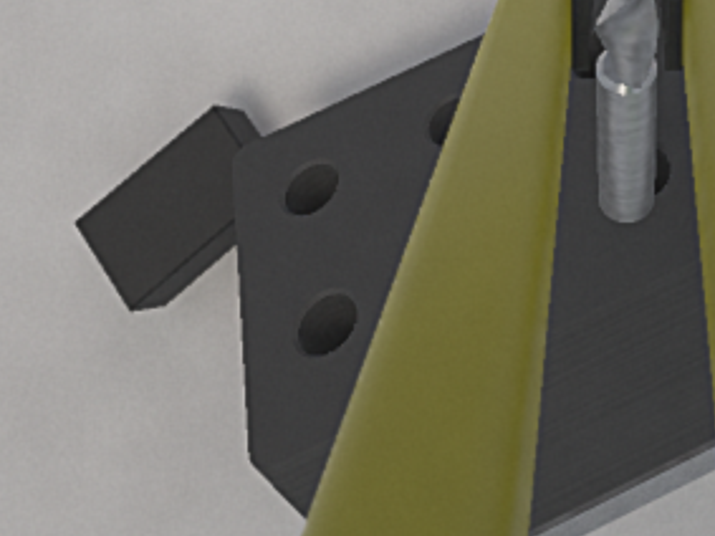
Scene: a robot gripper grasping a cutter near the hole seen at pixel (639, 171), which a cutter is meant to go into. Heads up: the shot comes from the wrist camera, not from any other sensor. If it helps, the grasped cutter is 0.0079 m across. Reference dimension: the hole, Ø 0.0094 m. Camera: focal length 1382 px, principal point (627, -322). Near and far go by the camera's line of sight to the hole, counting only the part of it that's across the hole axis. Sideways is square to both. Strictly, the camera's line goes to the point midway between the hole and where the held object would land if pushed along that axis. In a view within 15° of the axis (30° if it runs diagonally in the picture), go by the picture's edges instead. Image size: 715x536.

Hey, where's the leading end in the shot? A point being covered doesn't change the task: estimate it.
(626, 200)

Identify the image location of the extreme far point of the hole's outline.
(627, 149)

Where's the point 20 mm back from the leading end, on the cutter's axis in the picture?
(626, 113)

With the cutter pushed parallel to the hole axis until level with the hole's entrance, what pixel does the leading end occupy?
(642, 230)

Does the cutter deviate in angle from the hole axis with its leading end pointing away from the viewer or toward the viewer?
away

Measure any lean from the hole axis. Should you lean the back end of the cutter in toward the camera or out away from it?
away

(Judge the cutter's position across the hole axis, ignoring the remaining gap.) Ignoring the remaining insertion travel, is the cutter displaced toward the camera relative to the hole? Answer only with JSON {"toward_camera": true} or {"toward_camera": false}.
{"toward_camera": true}

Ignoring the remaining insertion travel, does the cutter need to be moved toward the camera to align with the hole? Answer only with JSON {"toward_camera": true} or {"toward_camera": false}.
{"toward_camera": false}

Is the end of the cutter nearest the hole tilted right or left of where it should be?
left
